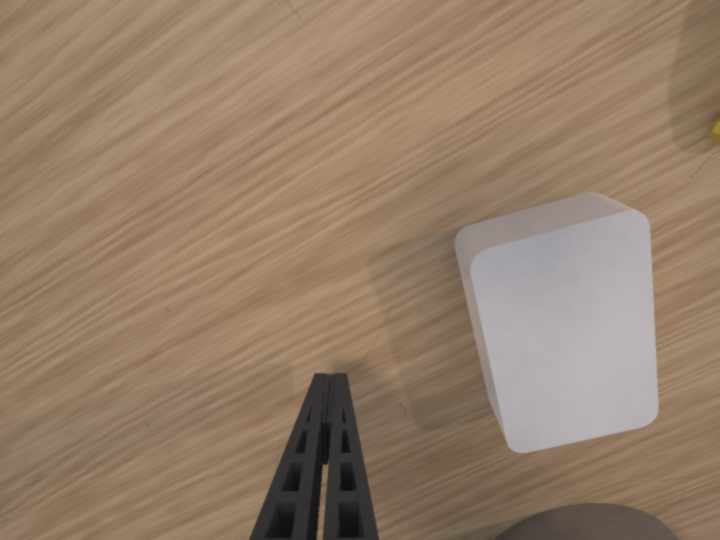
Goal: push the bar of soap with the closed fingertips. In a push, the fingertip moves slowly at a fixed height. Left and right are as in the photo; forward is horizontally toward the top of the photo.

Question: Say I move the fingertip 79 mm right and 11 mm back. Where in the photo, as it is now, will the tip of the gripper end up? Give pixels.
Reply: (543, 416)

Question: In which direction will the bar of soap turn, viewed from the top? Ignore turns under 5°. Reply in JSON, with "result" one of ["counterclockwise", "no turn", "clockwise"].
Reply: {"result": "counterclockwise"}
